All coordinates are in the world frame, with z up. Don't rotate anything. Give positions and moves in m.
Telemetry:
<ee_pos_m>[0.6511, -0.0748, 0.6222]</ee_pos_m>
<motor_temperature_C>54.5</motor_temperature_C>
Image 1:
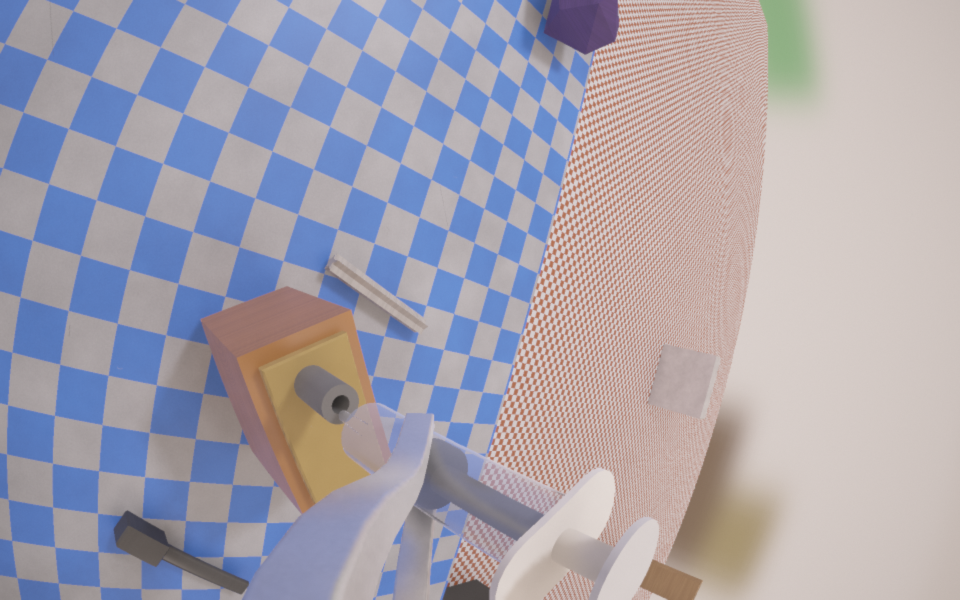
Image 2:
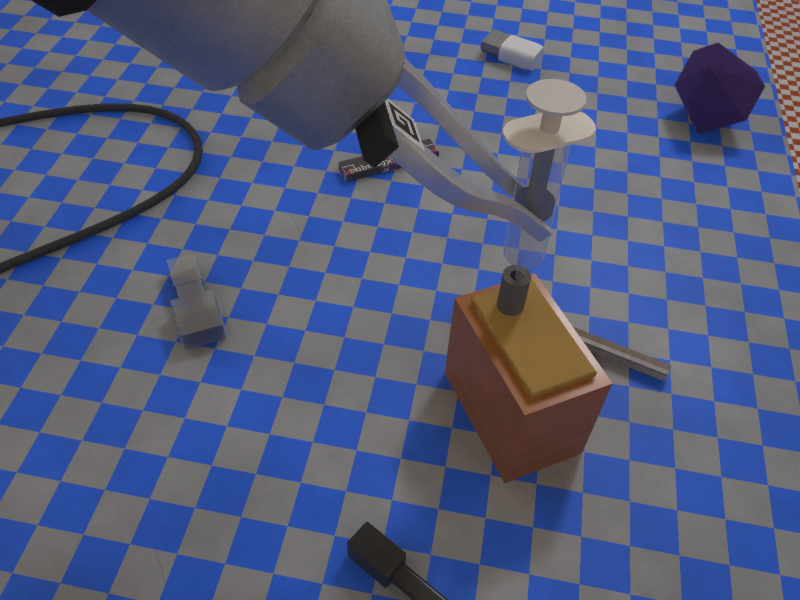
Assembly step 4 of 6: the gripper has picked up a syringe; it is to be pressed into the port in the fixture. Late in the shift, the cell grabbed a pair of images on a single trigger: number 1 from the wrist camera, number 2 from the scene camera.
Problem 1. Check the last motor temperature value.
54.5 C
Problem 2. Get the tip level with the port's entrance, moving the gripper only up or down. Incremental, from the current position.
[0.0000, 0.0000, -0.0015]
